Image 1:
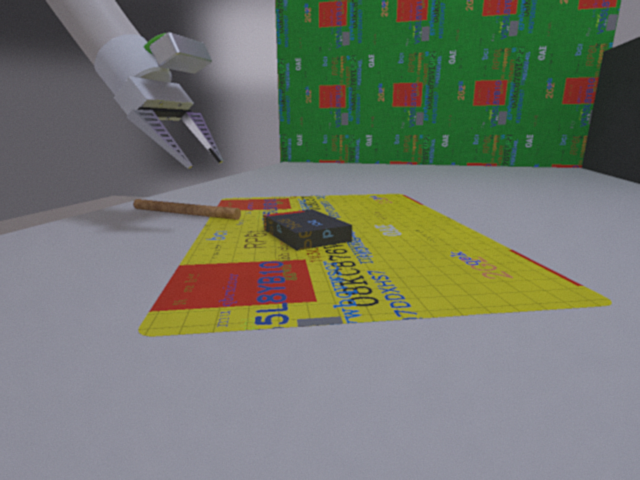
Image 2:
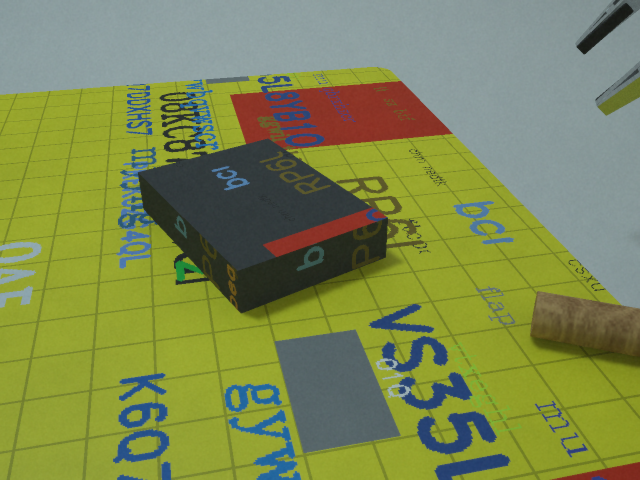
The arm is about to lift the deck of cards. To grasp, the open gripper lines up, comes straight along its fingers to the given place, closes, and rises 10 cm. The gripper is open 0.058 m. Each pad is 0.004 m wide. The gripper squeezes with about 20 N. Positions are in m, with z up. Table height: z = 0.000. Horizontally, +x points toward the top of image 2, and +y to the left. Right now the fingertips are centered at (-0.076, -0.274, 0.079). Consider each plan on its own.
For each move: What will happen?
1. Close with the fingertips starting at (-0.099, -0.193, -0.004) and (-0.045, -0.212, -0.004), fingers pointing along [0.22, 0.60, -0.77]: A finger hits the table on the way in.
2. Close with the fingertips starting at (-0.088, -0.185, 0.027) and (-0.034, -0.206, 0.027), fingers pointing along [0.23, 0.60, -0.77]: The fingers miss it, and close on air.
